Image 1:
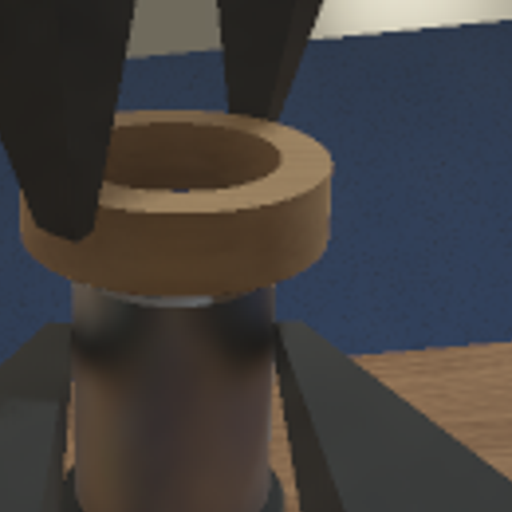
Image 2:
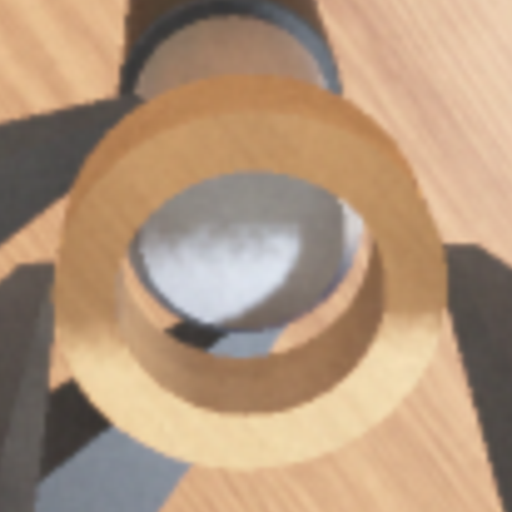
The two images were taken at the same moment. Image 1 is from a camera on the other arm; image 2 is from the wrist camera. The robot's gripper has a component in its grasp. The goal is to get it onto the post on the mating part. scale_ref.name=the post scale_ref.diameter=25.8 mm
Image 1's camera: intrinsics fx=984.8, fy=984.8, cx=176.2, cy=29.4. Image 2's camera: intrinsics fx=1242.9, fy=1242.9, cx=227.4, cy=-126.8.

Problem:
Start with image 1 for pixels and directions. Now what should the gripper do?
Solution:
It's lined up and straight, so push it straight on.
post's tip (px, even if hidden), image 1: (174, 243)
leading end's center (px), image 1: (174, 227)
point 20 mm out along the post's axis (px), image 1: (175, 89)
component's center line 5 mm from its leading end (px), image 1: (175, 190)
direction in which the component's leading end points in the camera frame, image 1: [-0.01, 0.98, 0.20]
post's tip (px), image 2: (243, 235)
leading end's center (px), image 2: (245, 245)
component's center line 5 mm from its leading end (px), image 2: (248, 270)
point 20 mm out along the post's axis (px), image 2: (255, 347)
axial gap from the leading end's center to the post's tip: 2.0 mm
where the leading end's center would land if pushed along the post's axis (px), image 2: (244, 235)
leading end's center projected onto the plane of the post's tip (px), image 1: (174, 242)
